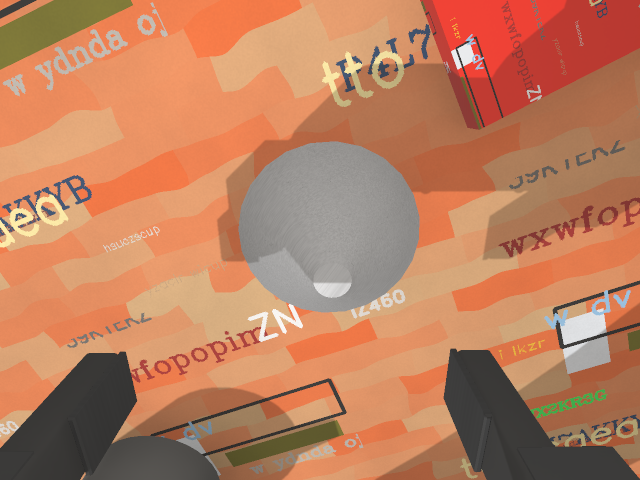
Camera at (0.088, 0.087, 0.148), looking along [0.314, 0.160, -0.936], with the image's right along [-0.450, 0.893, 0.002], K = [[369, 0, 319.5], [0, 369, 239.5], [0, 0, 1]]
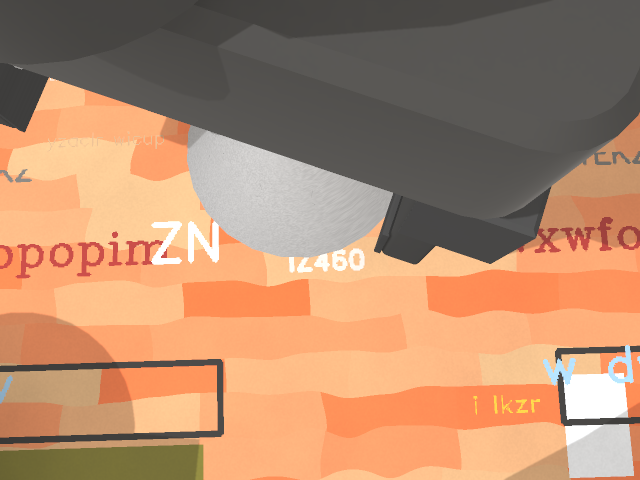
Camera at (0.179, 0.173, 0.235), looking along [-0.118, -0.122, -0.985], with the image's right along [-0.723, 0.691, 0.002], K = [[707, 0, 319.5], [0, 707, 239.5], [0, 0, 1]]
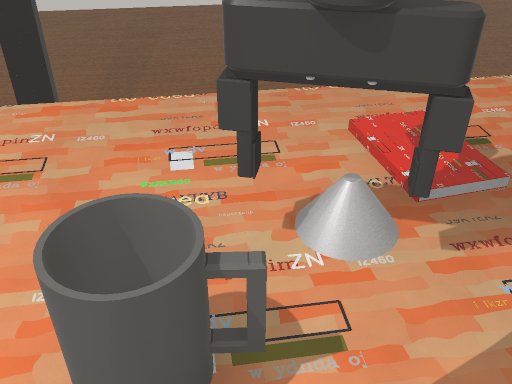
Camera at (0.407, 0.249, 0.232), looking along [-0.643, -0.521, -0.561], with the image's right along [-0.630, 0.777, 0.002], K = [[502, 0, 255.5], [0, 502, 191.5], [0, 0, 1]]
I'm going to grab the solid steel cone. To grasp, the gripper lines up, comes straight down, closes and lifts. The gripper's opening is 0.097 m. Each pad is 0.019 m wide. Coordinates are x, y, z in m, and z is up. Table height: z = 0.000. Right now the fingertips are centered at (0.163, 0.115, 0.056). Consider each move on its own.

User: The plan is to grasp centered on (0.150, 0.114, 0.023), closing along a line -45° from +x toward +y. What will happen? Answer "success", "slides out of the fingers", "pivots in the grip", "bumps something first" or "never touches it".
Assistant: slides out of the fingers

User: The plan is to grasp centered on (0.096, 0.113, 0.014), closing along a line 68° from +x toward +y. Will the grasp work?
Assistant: No.

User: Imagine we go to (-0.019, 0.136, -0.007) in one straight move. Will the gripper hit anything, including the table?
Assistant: Yes.

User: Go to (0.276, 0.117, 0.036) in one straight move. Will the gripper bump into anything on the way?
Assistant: Yes
